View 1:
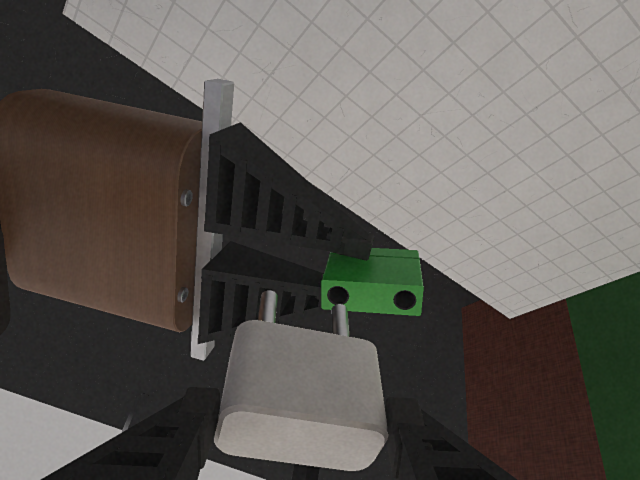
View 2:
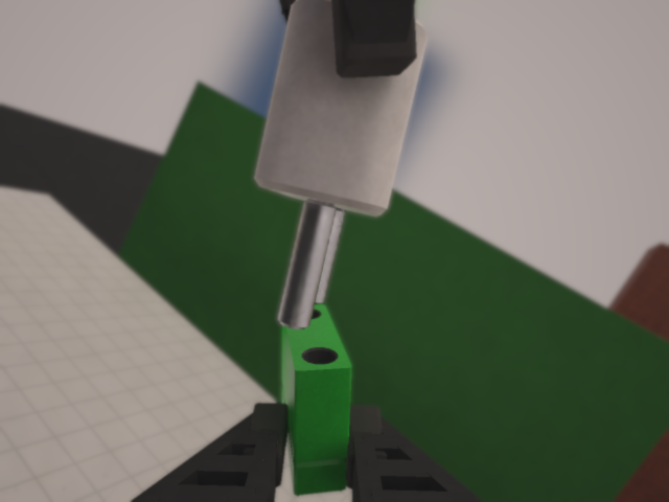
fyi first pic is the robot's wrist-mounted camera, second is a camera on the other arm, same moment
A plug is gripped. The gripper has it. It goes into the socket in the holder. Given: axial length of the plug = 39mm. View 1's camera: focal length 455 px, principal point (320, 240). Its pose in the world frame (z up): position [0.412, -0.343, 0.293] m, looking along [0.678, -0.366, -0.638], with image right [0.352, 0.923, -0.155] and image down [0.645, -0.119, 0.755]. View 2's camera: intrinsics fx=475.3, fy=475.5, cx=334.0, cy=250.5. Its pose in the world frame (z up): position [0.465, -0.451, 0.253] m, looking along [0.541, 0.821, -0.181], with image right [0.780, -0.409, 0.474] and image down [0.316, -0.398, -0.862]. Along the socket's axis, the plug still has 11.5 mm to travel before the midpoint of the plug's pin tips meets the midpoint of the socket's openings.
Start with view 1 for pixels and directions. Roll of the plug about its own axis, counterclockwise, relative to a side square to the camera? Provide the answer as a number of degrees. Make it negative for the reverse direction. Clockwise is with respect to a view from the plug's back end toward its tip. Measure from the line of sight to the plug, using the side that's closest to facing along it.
-13
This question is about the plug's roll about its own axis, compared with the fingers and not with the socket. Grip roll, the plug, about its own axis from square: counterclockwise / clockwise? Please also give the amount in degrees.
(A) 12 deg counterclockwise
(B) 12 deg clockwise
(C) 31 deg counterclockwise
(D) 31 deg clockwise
B
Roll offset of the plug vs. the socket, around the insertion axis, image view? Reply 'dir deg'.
cw 16
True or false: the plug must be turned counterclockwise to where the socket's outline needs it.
True
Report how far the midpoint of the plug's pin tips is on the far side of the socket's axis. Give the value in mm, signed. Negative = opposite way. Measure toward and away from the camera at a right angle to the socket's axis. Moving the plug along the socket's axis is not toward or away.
-1.1
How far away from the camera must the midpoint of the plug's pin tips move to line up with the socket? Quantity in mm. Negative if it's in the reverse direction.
1.1
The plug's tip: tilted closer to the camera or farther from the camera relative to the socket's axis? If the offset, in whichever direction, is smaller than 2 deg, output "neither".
Closer
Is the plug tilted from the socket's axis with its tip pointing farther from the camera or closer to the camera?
Closer
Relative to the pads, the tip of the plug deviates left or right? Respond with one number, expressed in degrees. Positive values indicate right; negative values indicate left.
-2
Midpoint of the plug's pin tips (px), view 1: (304, 302)
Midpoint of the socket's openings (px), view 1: (371, 297)
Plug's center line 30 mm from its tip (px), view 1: (302, 400)
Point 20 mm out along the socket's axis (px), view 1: (367, 338)
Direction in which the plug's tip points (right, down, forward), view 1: [-0.01, -0.58, 0.81]
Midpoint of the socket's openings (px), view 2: (312, 332)
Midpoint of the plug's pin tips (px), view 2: (303, 312)
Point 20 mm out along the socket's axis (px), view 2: (314, 232)
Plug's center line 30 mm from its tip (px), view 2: (347, 116)
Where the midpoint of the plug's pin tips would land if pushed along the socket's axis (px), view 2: (302, 379)
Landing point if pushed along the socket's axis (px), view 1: (311, 281)
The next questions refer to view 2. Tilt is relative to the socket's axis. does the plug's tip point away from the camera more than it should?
no
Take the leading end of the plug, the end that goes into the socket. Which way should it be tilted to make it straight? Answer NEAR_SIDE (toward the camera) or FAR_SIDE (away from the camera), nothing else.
FAR_SIDE
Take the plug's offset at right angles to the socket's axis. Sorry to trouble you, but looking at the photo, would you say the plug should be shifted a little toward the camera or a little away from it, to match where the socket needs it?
away
